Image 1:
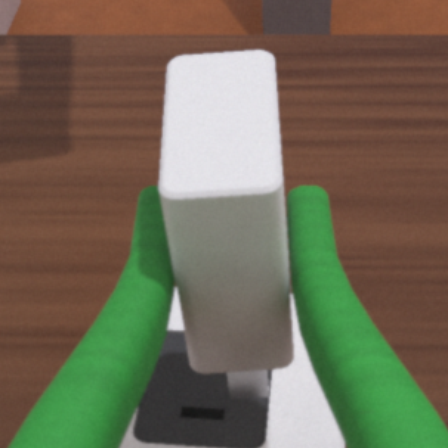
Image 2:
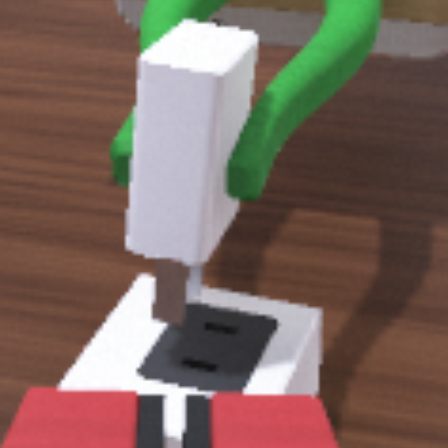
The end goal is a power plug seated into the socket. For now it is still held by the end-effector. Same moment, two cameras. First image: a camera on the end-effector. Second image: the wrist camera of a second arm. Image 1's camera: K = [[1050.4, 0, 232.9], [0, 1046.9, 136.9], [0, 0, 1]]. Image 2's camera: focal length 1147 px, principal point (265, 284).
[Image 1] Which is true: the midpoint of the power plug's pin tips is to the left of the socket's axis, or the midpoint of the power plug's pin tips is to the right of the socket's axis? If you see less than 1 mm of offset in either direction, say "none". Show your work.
Tip at (249, 363), socket at (207, 386)
Gap along the axis ≈ 6.9 mm
Pushed straight in, it lands at (249, 393)
Its miss has a component of 42.1 px to the right
Scale that way ≈ 5.83 px/mm
Offset = 42.1 / 5.83 = 7.2 mm
So: Right
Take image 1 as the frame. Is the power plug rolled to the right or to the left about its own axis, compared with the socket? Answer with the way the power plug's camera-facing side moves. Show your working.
Across its tip, its midline runs from (230, 364) to (268, 362)
Matched to the socket, that would run from (230, 363) to (268, 364)
So it's rolled about 6° to the right
So: Right
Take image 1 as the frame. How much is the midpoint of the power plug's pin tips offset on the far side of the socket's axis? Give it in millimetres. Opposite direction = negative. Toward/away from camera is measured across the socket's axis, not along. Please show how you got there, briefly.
Image 1: tip at (249, 363), socket at (207, 386)
Image 2: tip at (176, 308), socket at (209, 346)
Let g be the gap along the axis, d the offset away from image 1's camera, and s the offset to the right in image 1
s ≈ 7.2 mm
In image 1 it looks 3.4 mm out along the axis: 0.71 g + 0.7 d - 0.02 s = 3.4
In image 2 it looks 7.7 mm out along the axis: 0.79 g - 0.59 d + 0.15 s = 7.7
Solving: g = 6.9 mm, d = -2.0 mm
So: -2.0
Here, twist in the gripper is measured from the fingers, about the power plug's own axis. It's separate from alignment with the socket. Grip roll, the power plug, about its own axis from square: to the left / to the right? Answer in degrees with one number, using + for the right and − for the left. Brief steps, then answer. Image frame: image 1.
Across its tip, its midline runs from (230, 364) to (268, 362)
Square in the fingers, that would run from (230, 364) to (268, 362)
So it's rolled about 0°
So: 0
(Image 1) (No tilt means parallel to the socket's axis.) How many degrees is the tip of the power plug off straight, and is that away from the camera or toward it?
9°, away from the camera
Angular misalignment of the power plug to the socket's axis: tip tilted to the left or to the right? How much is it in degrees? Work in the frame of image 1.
Right, 5 degrees
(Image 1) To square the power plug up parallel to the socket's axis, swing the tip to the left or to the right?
Left
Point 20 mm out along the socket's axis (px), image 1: (204, 296)
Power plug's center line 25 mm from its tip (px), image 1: (237, 262)
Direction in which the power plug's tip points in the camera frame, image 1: [0.08, 0.76, 0.65]
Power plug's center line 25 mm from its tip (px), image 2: (187, 193)
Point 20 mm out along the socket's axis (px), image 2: (208, 263)
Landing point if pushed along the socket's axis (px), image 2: (177, 336)
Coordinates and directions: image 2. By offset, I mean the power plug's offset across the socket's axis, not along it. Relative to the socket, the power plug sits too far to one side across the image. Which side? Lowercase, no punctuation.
left
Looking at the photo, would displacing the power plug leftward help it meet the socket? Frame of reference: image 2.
No
